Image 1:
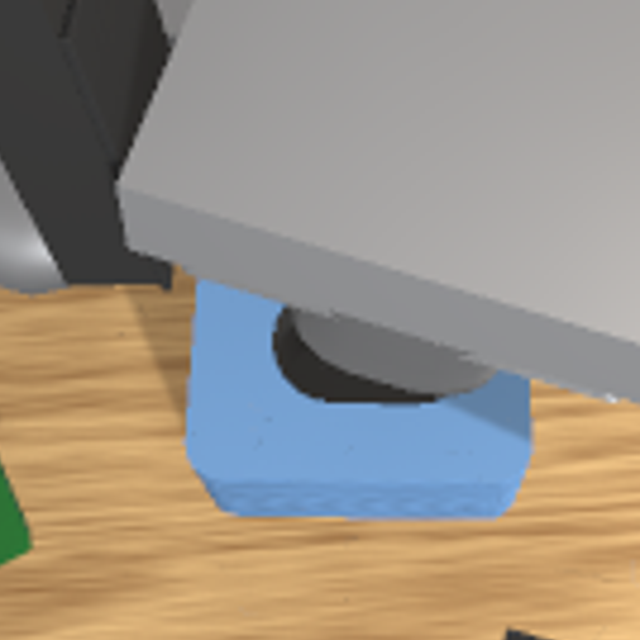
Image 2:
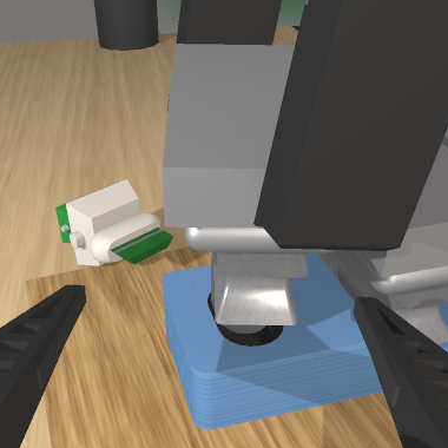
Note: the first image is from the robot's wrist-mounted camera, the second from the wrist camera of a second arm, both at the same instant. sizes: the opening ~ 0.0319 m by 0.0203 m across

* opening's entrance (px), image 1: (377, 340)
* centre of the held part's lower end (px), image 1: (395, 335)
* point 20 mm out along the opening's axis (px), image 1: (374, 287)
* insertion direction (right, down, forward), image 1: [0.04, 0.36, 0.93]
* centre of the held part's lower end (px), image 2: (243, 304)
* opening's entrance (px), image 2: (244, 312)
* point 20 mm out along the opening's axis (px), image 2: (246, 259)
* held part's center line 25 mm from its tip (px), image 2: (249, 240)
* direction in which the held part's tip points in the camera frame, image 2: [-0.01, 0.70, 0.71]
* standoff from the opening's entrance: 5.7 mm
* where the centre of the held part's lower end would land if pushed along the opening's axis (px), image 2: (242, 318)
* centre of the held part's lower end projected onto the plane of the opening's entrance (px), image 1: (395, 349)
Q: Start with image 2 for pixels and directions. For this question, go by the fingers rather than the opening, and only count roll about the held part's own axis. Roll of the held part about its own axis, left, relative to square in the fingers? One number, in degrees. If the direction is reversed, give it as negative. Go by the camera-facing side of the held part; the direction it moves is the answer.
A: 16
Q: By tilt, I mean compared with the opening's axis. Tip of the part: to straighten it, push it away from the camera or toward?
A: Toward
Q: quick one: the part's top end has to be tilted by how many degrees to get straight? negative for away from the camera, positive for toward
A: -7°
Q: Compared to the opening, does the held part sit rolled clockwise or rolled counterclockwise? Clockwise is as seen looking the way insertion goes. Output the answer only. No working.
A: clockwise
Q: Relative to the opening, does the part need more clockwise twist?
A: No.
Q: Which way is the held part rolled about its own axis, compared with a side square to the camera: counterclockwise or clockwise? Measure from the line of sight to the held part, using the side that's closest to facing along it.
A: counterclockwise
